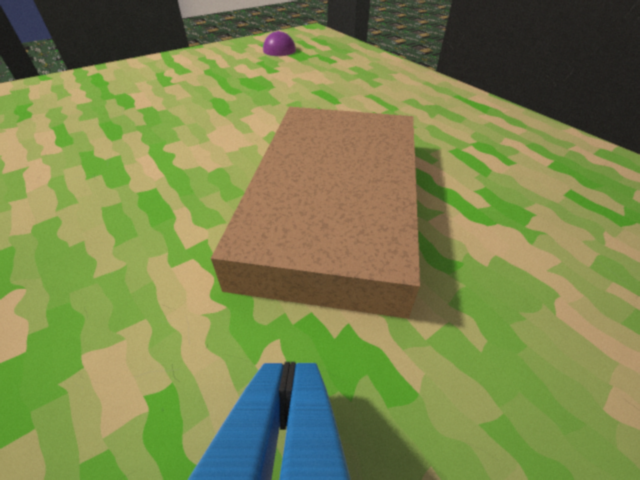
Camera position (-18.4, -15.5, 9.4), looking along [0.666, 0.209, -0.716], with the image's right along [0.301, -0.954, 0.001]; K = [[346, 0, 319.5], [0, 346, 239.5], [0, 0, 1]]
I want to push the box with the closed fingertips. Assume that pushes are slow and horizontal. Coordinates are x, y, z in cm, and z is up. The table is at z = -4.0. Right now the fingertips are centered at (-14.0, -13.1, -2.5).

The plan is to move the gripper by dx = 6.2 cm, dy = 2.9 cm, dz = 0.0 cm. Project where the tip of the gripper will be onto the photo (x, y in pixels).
(280, 239)

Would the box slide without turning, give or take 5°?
No
